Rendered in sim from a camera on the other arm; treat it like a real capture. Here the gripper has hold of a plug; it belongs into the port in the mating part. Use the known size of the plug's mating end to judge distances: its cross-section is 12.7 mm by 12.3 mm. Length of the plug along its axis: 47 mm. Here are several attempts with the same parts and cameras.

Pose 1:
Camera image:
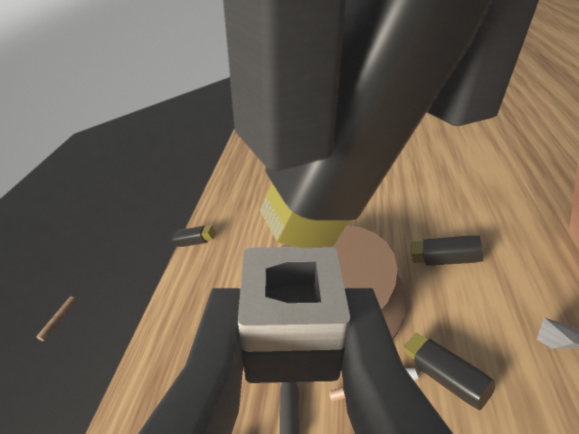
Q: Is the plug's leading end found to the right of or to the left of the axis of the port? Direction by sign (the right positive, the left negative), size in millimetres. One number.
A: 0.2
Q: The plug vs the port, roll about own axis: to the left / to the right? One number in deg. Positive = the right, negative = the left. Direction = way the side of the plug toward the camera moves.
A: 24
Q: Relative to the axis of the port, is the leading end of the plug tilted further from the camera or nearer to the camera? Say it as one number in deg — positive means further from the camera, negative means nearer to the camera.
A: -2
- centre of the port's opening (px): [292, 281]

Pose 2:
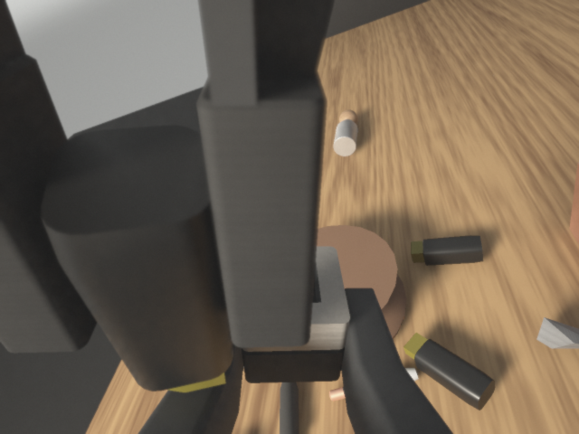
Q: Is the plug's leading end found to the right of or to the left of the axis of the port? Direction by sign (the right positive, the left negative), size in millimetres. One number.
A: -23.5
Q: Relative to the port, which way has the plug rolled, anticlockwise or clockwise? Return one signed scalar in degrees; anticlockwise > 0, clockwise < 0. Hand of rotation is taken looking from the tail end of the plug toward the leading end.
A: 13
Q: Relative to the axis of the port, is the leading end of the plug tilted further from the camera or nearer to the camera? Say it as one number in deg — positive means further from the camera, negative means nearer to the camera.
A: 10
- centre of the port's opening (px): [292, 281]

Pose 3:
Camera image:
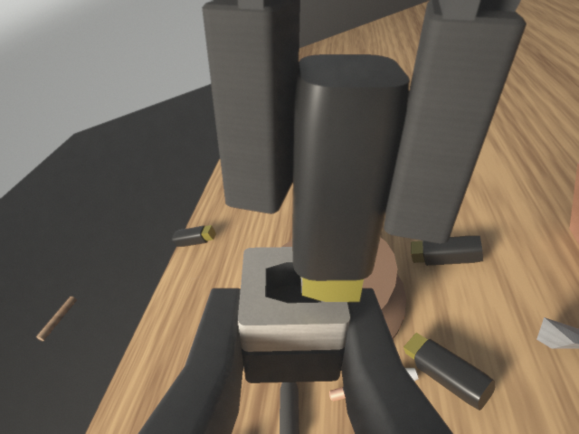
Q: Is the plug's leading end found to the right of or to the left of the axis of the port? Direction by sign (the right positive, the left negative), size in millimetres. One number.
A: 8.4
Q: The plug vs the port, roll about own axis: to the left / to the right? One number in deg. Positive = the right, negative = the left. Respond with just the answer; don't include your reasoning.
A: -1
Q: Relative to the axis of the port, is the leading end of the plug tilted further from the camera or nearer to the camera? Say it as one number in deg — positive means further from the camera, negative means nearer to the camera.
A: 1
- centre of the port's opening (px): [292, 281]
